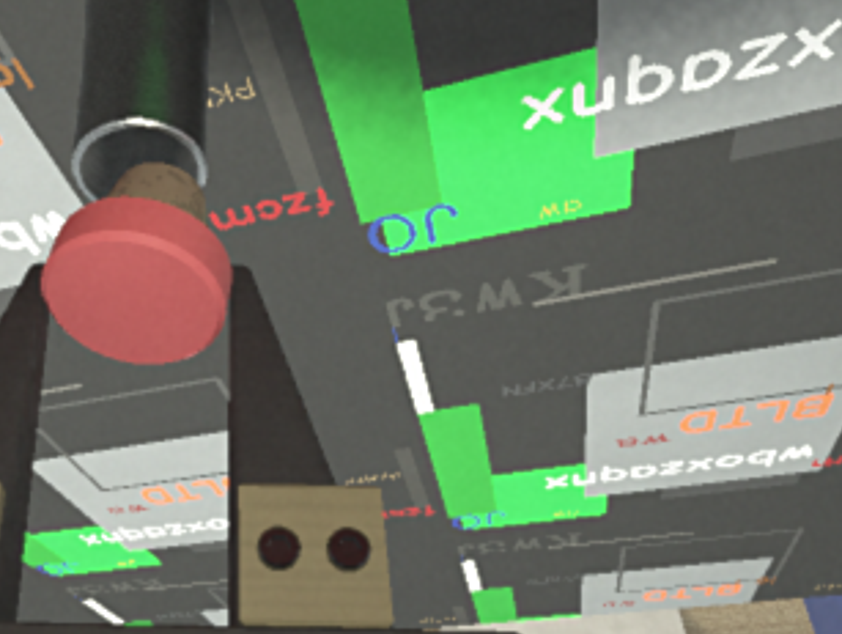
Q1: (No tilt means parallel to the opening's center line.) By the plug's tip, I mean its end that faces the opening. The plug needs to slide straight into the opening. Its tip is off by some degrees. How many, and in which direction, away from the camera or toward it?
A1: 8 degrees, away from the camera.
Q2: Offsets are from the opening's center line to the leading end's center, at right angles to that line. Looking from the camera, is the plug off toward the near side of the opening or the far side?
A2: Near side
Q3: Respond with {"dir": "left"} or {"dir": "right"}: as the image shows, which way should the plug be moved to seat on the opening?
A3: {"dir": "left"}
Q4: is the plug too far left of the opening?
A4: no
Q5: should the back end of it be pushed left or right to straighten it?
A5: right
